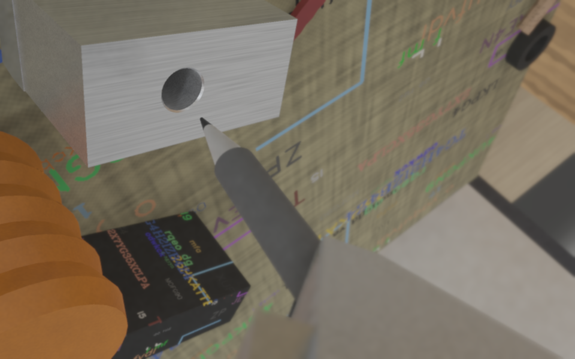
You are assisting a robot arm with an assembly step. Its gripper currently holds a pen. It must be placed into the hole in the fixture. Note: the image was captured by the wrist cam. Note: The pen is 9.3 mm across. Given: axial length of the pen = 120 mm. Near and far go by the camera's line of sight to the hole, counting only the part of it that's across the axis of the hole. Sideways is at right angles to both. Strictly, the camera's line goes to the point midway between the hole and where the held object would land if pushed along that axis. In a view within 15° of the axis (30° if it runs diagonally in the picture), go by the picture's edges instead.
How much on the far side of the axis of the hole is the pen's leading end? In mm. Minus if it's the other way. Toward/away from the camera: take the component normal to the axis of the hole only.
-4

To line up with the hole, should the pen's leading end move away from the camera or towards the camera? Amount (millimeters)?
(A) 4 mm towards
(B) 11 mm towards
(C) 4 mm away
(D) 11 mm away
C

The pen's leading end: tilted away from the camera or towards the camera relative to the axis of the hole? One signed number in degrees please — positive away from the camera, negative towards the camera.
13

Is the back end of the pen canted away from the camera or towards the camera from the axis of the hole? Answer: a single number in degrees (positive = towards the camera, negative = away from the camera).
13

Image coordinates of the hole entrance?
[183, 90]

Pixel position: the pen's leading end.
[201, 118]

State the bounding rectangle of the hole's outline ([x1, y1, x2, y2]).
[162, 69, 202, 111]

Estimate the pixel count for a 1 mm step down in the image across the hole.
3.8

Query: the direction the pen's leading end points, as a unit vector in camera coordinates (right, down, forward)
[-0.44, -0.54, 0.71]

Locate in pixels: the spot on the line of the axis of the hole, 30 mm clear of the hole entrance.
[251, 147]

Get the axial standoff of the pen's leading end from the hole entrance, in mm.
16

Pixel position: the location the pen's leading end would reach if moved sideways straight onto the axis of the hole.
[217, 118]
